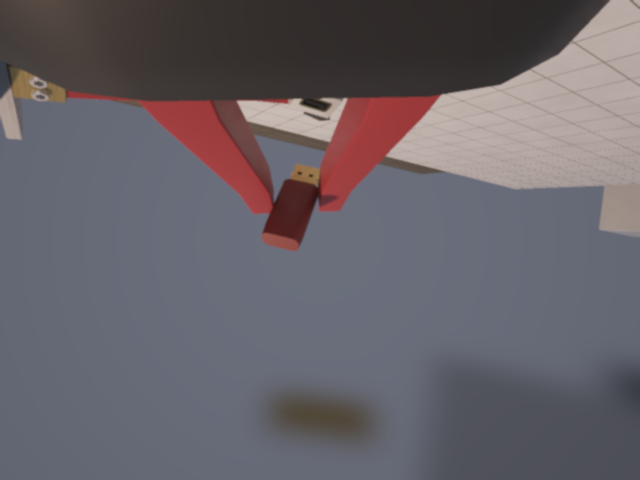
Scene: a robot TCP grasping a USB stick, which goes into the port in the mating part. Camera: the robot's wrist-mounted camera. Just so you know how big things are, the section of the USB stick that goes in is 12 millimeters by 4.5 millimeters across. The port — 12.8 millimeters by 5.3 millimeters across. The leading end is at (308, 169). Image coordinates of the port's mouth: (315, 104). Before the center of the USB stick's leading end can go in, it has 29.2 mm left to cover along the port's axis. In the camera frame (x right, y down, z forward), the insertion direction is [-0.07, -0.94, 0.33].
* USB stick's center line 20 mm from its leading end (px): (296, 200)
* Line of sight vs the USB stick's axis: 46 degrees
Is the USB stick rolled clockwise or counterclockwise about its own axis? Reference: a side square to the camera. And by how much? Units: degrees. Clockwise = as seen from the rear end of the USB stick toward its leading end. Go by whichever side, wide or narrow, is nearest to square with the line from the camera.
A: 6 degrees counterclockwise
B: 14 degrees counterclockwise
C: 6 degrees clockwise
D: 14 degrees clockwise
B
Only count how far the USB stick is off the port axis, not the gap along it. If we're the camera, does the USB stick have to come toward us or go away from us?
toward us
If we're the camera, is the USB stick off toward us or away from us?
away from us
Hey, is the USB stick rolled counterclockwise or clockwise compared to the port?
Counterclockwise
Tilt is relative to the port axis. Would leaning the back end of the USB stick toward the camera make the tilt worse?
Yes
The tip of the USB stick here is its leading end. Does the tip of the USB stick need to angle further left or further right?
Further left
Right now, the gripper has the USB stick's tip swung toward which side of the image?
Right
